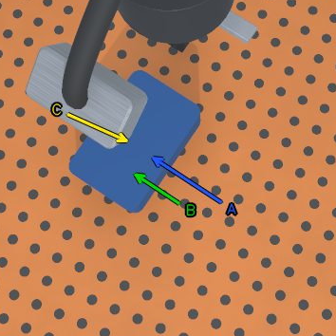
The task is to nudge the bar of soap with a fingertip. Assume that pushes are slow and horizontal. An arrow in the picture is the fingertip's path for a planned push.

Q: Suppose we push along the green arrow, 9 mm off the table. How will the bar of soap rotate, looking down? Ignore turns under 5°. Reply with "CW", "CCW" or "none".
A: CW
